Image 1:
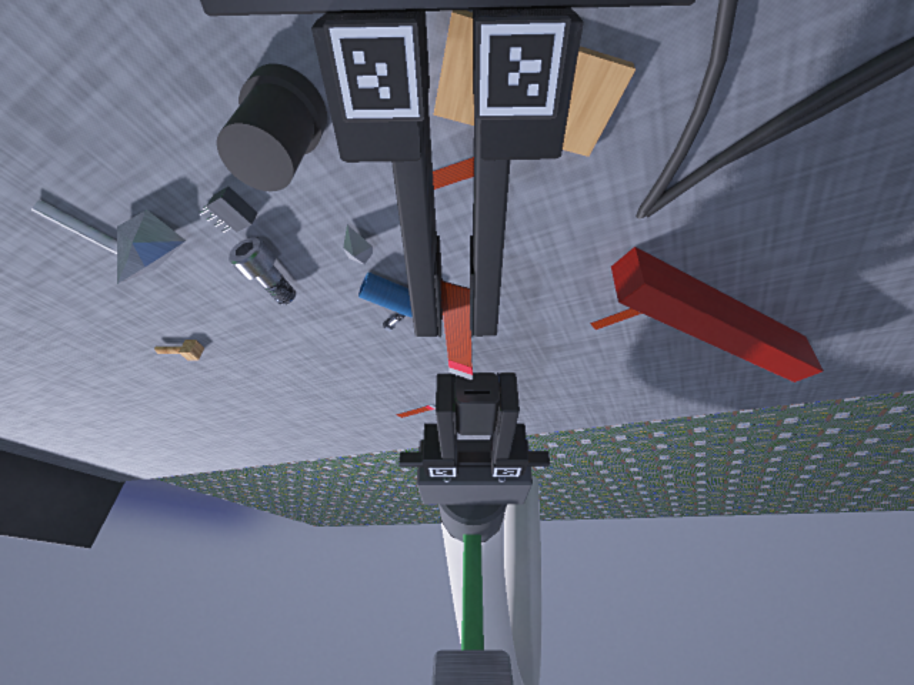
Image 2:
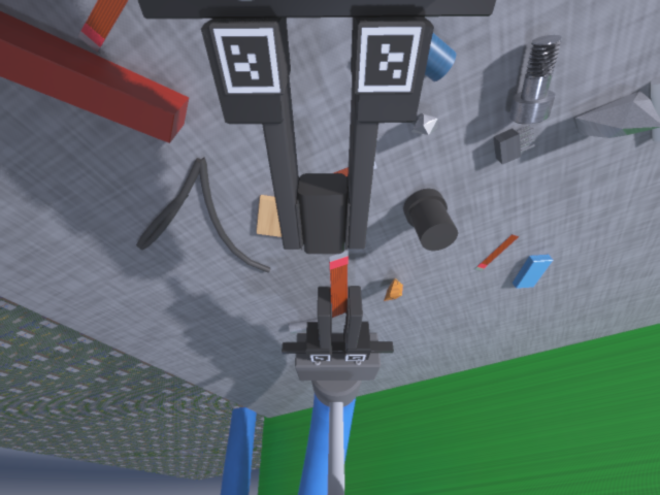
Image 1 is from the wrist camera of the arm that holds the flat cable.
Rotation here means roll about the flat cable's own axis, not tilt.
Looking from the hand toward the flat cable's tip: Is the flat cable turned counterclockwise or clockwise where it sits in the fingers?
clockwise

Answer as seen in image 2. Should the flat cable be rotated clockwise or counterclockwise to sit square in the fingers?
clockwise
